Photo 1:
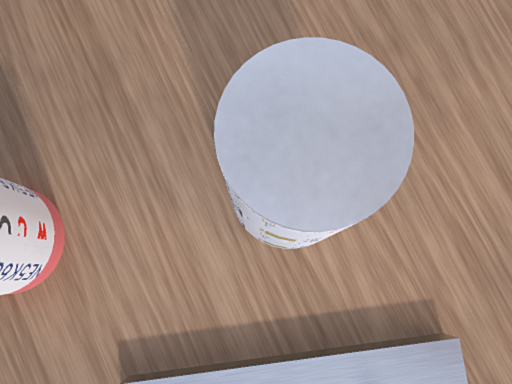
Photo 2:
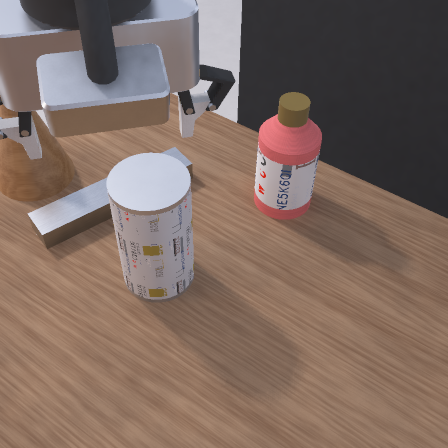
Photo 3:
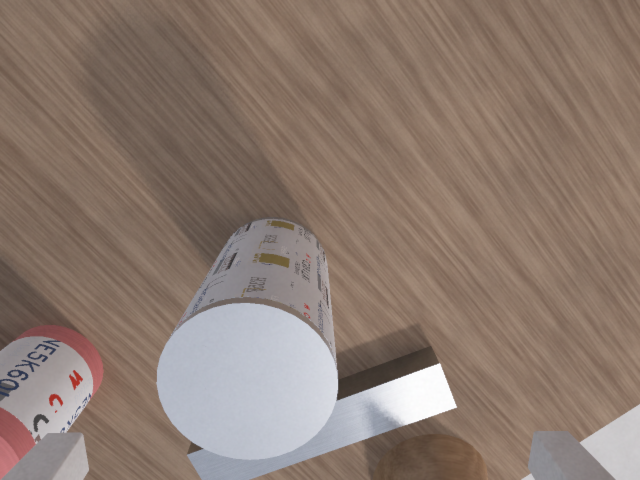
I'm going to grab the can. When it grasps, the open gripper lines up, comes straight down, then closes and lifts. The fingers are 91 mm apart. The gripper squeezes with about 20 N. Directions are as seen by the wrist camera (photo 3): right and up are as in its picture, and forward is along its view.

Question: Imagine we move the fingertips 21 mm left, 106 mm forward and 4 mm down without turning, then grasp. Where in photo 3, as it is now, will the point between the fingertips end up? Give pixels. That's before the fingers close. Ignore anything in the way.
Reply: (268, 348)

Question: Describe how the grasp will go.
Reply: It's held firmly, and lifts cleanly.
